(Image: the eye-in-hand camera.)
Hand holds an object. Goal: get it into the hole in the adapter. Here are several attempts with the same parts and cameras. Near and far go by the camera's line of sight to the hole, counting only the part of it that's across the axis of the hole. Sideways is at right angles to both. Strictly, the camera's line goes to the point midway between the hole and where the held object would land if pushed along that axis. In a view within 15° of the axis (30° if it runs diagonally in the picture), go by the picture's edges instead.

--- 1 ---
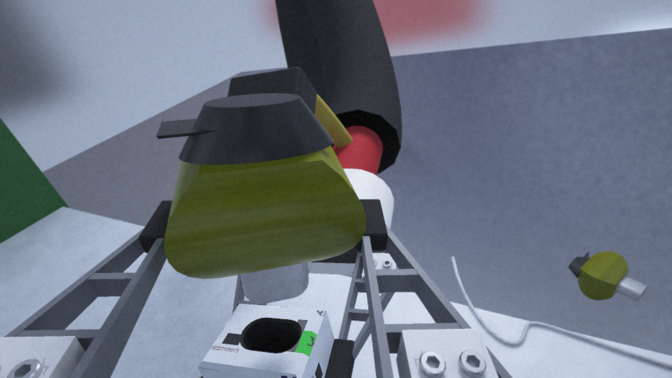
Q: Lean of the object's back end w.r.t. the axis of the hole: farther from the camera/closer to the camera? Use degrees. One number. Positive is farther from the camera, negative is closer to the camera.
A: -11
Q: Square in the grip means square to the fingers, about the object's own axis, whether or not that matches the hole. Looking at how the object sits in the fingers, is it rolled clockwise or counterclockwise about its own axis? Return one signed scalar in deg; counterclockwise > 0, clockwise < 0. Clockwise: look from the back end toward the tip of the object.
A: 13
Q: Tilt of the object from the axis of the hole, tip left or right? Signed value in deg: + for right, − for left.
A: -8
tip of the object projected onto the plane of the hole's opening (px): [291, 328]

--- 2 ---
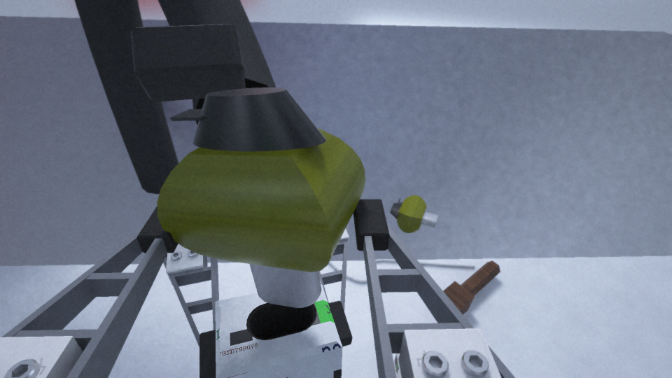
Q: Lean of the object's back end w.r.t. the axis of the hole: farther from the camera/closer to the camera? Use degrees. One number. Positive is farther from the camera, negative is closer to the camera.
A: 8
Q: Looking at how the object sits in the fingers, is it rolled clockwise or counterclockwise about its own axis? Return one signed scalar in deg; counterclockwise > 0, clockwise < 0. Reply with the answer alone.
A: -19
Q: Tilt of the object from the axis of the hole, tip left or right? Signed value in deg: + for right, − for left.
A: 5
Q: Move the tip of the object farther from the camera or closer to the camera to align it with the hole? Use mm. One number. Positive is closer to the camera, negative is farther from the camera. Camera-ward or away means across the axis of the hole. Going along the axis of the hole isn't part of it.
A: 1.4
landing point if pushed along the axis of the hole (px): [291, 312]

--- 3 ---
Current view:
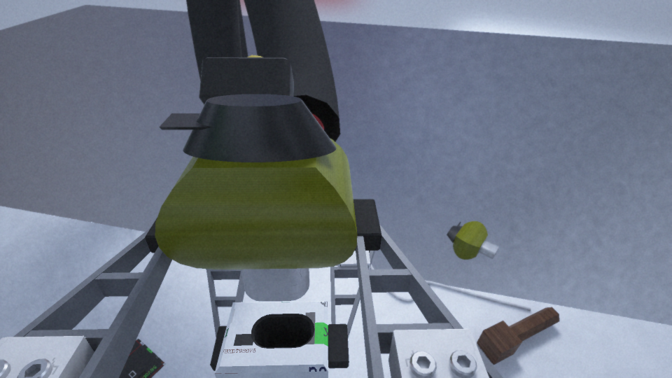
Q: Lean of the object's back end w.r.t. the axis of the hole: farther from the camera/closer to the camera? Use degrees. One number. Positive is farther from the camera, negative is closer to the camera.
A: 0
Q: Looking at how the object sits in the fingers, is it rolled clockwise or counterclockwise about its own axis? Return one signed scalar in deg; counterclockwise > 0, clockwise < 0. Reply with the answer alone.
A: 0
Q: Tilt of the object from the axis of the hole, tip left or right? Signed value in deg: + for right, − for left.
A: 0
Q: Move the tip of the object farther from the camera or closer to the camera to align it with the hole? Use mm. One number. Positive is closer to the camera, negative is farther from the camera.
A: 0.0
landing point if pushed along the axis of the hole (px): [283, 330]
